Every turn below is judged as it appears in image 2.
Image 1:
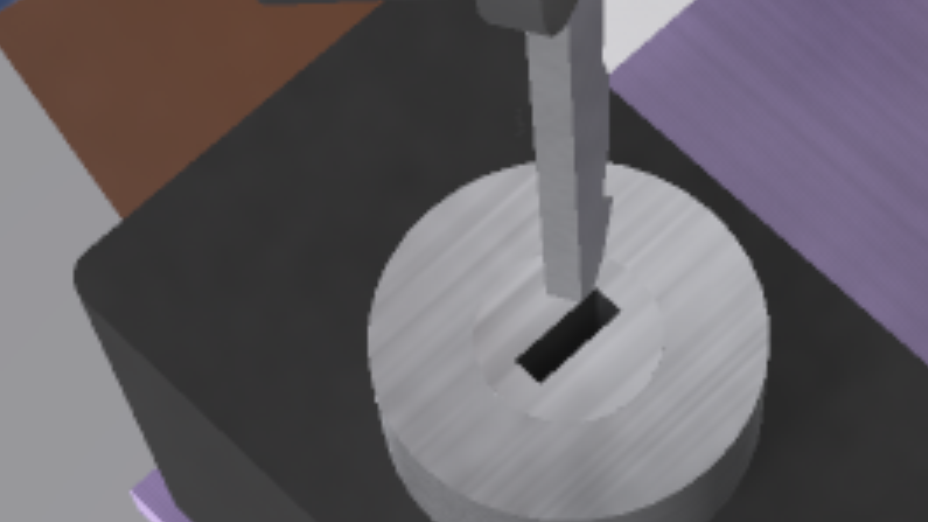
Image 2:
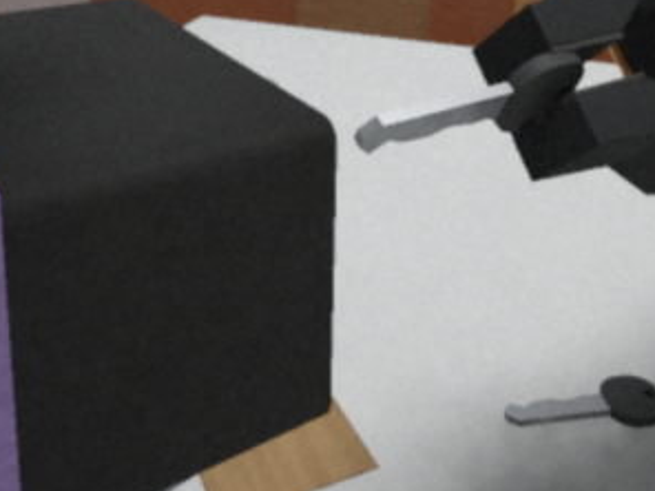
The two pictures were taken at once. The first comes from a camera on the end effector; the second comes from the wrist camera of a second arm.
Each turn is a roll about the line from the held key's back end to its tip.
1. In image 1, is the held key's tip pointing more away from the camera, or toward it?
away
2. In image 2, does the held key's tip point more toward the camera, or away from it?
toward
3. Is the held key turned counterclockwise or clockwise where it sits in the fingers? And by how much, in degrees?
18 degrees counterclockwise
